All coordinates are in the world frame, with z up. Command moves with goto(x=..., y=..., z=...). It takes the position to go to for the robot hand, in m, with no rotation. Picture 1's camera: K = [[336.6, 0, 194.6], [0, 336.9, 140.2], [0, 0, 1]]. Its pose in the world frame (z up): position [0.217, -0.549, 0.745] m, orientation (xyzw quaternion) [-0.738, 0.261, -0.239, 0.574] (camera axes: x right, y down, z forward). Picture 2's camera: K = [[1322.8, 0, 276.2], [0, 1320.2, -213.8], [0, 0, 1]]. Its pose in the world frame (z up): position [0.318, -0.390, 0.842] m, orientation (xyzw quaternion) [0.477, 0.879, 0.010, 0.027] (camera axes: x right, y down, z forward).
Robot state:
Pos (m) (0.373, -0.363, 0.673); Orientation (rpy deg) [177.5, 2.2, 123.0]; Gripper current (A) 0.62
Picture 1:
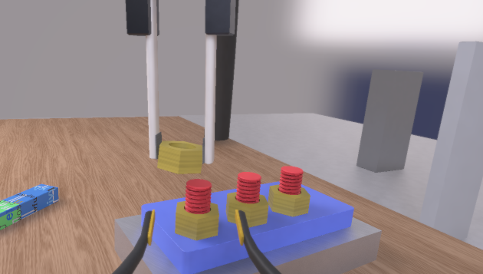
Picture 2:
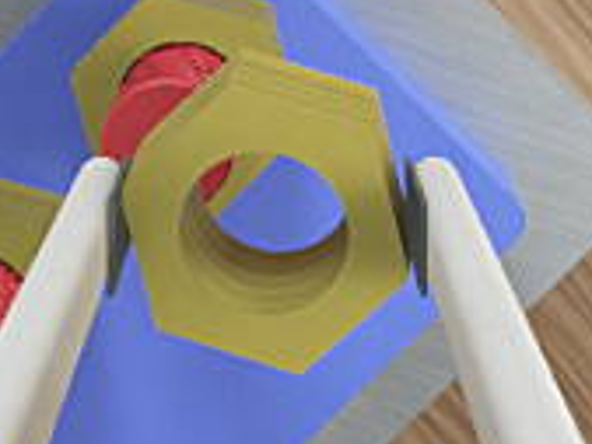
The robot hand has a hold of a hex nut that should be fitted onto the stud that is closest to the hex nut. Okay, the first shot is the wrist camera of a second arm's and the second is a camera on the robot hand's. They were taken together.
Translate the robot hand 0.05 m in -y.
goto(x=0.373, y=-0.413, z=0.673)
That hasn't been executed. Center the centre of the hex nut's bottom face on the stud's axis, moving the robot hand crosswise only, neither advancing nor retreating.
goto(x=0.381, y=-0.377, z=0.673)
